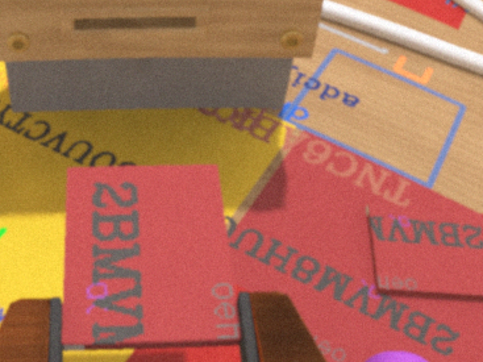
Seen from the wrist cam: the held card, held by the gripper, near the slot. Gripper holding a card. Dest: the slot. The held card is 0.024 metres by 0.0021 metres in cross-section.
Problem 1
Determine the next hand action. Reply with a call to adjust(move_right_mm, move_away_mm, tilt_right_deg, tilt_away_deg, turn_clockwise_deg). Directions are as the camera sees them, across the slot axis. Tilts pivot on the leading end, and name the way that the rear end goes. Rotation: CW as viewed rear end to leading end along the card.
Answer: adjust(0.0, 0.1, 0, 0, 0)
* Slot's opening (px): (135, 24)
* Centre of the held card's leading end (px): (142, 169)
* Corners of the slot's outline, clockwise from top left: (72, 20), (197, 18), (196, 29), (73, 31)
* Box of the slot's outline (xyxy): [72, 18, 197, 31]
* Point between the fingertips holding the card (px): (149, 303)
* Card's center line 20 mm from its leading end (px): (147, 272)
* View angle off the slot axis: 36.0 degrees
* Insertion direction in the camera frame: [-0.05, -0.80, 0.60]
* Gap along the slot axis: 39.5 mm
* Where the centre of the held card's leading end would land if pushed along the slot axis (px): (135, 24)
